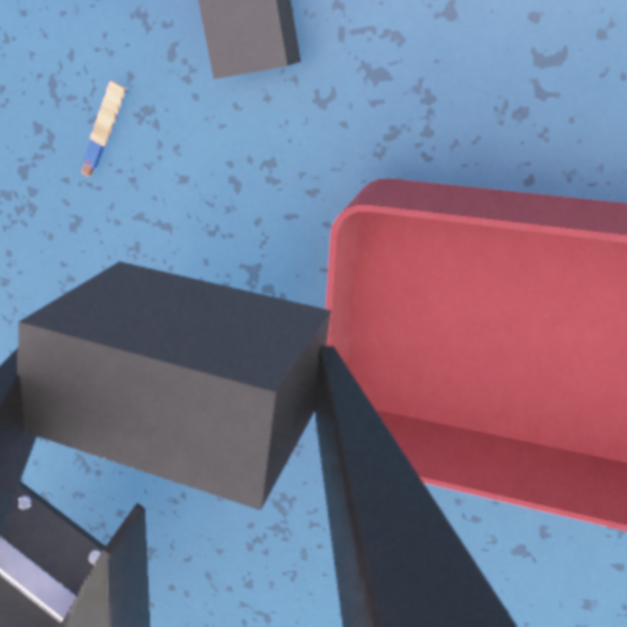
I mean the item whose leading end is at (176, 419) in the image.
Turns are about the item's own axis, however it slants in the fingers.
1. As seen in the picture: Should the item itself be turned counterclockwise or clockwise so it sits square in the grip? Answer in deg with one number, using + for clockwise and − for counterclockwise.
-20
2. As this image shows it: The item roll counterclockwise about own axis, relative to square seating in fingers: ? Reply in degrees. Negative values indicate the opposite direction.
-20
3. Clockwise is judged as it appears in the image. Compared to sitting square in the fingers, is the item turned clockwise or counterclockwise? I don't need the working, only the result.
Clockwise
